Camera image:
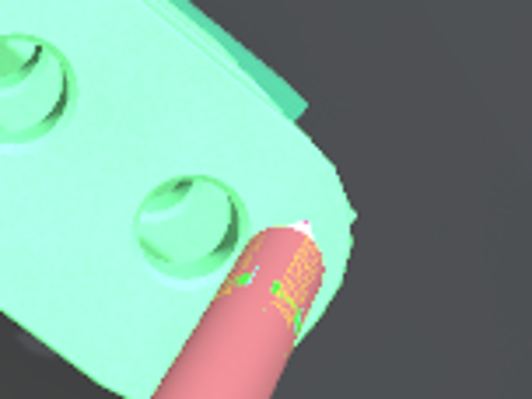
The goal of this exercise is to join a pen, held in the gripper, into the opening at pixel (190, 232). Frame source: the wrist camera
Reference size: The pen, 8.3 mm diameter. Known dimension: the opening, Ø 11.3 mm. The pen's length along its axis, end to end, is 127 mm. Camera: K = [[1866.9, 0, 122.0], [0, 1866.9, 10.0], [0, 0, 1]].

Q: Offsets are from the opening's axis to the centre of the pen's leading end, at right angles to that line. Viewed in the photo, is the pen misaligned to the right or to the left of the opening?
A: Right
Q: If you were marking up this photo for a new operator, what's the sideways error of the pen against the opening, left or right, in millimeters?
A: Right, 11.1 mm
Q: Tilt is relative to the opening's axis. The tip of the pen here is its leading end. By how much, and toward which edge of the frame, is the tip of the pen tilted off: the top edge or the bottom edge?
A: 2° toward the bottom edge
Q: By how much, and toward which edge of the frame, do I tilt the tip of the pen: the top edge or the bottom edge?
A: 2° toward the top edge
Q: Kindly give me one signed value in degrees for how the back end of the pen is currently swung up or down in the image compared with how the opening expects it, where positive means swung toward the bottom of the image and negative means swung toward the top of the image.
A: -2°
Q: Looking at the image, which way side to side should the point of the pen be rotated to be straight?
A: Left
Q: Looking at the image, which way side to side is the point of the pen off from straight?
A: Right
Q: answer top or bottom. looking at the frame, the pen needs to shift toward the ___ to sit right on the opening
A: bottom
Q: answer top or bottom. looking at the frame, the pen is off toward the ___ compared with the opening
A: top
